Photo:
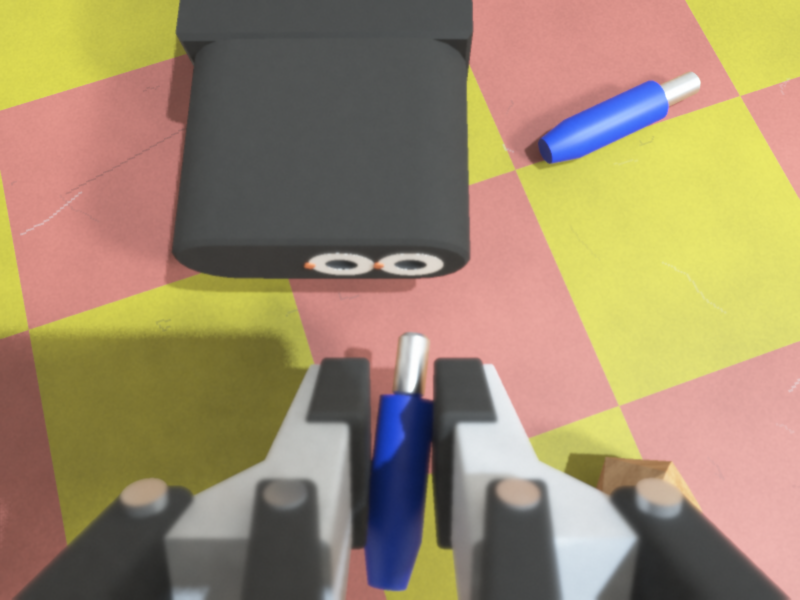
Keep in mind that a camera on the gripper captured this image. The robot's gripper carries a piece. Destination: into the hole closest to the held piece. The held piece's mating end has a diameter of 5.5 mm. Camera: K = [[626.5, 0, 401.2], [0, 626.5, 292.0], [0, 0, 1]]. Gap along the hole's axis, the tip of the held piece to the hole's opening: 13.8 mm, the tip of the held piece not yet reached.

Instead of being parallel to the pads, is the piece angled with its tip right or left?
right
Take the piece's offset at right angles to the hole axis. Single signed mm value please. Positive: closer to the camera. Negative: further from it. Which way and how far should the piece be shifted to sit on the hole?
-3.4
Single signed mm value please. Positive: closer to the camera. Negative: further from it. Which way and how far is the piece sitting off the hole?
3.4
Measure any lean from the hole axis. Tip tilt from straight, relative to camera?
1.8° toward the camera.
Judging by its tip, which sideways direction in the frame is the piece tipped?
Right
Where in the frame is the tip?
(414, 334)
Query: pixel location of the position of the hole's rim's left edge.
(393, 264)
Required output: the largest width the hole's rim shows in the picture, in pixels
33 px
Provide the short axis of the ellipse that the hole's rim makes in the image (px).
11 px
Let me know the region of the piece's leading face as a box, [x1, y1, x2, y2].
[403, 332, 425, 336]
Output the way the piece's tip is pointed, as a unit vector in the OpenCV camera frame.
[0.11, -0.96, 0.24]
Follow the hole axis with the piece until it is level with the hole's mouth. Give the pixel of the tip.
(415, 258)
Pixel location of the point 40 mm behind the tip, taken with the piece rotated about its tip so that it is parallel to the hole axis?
(413, 587)
